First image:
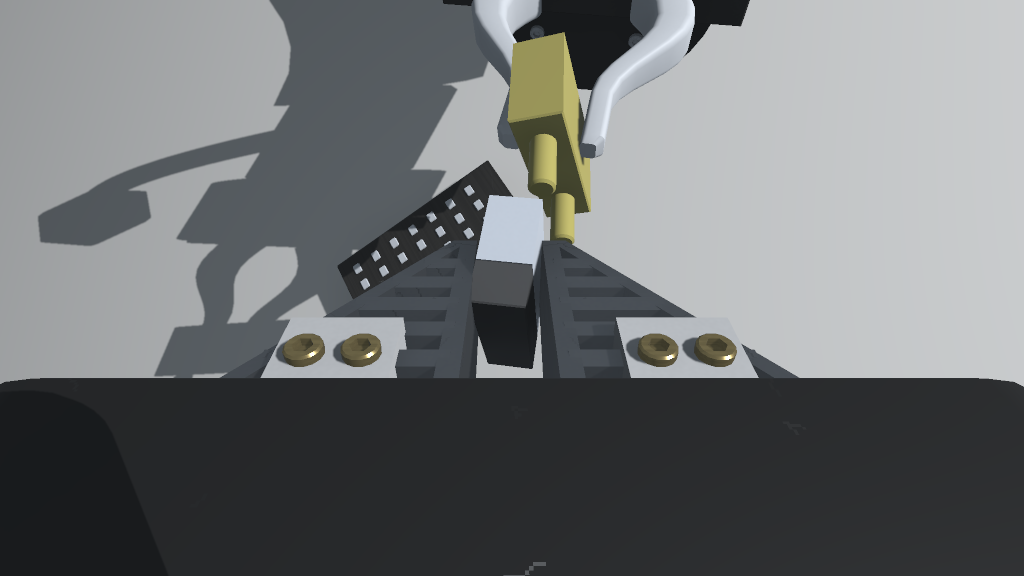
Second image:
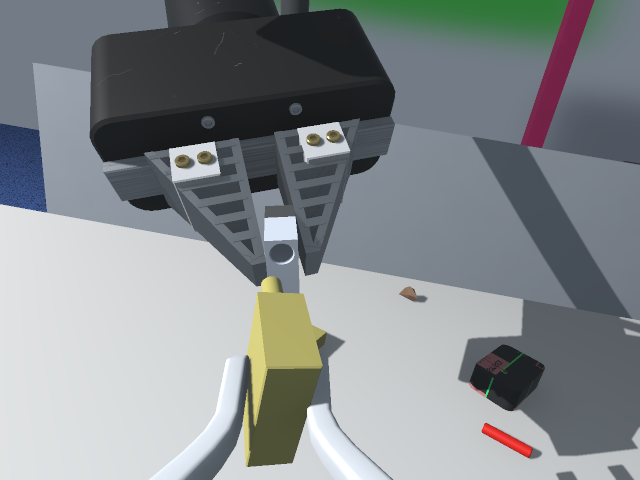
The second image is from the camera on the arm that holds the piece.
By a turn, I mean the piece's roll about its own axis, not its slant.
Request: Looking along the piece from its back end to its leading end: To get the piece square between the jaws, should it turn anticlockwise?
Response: yes

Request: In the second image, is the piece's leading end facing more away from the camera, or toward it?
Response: away

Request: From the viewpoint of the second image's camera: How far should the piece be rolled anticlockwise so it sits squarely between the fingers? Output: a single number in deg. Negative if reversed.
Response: +12

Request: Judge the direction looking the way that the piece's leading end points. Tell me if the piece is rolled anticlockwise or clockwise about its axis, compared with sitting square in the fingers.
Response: clockwise

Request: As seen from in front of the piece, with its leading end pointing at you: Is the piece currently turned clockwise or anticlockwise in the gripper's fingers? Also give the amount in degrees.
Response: 12° anticlockwise
